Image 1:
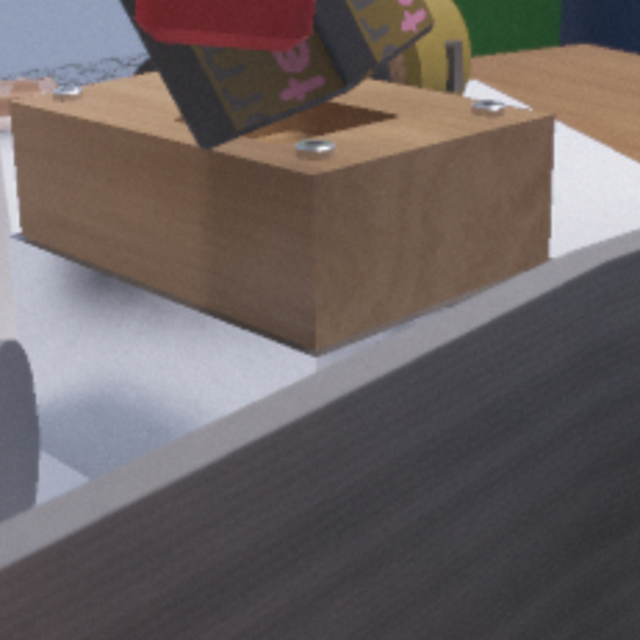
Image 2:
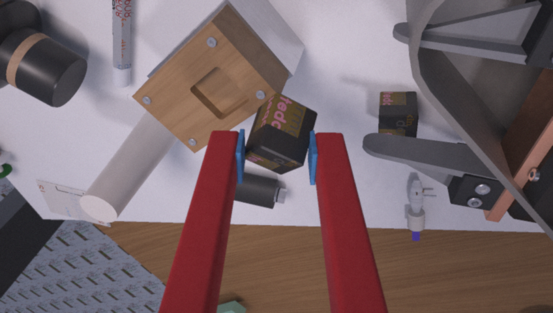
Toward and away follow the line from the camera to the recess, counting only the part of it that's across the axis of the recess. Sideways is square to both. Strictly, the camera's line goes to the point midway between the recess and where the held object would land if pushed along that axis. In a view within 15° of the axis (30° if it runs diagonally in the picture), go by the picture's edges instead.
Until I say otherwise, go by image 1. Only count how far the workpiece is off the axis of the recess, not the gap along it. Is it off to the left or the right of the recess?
right
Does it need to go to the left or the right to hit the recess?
left
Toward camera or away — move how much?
30.9 mm away from the camera.
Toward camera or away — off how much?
30.9 mm toward the camera.
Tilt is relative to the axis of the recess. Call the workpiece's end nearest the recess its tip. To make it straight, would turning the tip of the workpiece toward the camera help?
No
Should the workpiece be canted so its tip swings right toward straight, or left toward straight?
Left
